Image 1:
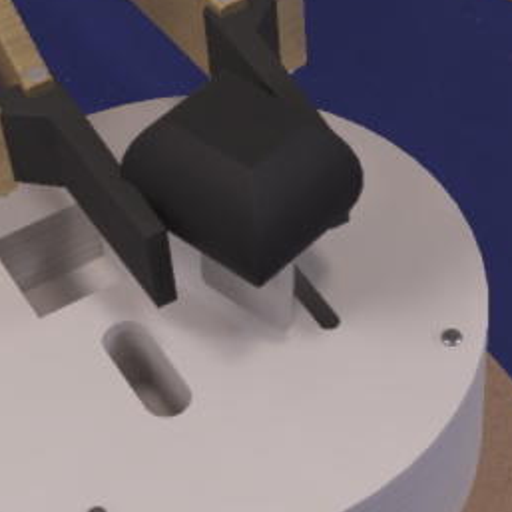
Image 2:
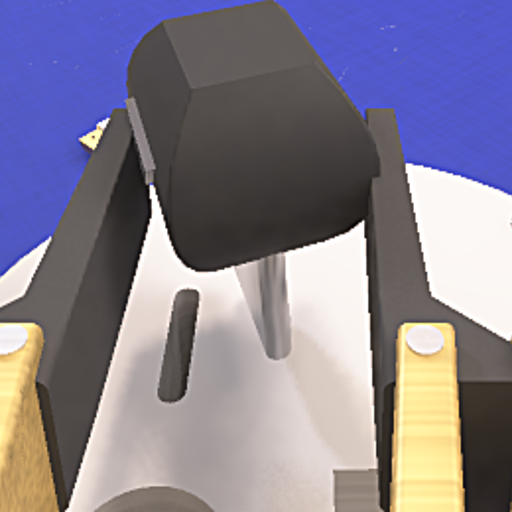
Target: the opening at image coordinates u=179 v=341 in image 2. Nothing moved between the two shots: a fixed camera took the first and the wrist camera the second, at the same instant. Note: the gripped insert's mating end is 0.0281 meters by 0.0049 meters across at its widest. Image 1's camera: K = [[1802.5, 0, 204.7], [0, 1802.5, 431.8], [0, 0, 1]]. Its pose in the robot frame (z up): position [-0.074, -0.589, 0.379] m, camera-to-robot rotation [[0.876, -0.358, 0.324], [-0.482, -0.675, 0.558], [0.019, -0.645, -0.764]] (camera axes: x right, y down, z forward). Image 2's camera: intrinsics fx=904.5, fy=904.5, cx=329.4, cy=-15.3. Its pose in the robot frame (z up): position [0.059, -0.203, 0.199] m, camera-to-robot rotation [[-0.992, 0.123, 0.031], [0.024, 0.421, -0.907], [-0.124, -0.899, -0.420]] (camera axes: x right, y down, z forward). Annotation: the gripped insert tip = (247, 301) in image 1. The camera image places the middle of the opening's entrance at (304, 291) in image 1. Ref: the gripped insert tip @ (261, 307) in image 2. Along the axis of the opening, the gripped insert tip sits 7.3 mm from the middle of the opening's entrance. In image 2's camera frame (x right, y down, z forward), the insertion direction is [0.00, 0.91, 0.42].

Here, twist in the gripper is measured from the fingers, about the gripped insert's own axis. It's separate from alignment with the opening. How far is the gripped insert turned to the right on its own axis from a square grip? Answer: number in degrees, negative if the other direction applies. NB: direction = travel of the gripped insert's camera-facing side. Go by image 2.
20

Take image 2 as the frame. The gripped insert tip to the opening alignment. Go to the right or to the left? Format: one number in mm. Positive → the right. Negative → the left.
-15.9

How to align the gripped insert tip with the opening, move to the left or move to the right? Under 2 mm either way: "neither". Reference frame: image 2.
left

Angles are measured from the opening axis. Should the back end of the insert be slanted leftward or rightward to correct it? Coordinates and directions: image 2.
It should be slanted rightward.

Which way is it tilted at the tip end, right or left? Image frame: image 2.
right

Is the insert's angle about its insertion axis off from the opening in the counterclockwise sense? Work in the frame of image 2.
Yes.

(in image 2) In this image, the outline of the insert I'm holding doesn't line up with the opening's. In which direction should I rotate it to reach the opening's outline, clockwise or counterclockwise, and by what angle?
Clockwise, 18°.
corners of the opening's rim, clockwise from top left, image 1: (266, 259), (284, 251), (343, 323), (325, 332)
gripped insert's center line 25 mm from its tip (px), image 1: (243, 227)
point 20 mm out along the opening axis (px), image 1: (300, 234)
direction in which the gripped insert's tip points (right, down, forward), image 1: [0.05, 0.61, 0.79]
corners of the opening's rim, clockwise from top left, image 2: (175, 289), (201, 288), (184, 401), (155, 402)
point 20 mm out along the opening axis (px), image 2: (172, 260)
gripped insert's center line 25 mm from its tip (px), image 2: (251, 202)
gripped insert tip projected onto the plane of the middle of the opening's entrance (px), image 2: (262, 336)
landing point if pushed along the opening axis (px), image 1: (249, 321)
